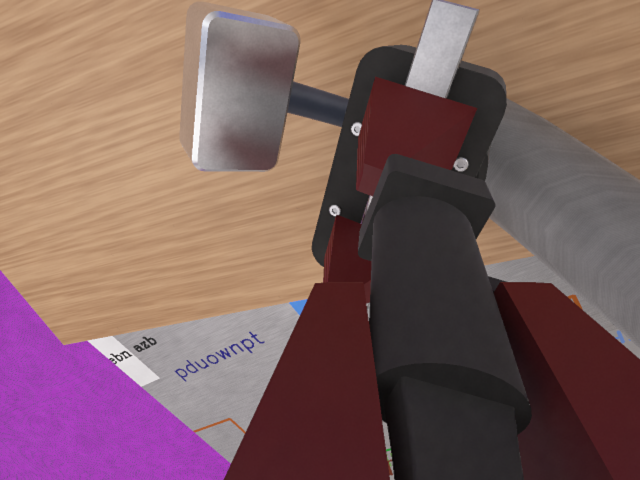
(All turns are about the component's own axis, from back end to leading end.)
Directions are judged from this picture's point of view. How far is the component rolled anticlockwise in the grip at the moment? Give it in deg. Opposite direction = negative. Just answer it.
-15
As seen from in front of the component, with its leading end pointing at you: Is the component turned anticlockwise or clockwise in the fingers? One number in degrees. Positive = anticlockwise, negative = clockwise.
15
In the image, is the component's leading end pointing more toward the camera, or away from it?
Away
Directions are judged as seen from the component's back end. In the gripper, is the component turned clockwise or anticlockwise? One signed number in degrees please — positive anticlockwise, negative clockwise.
-15
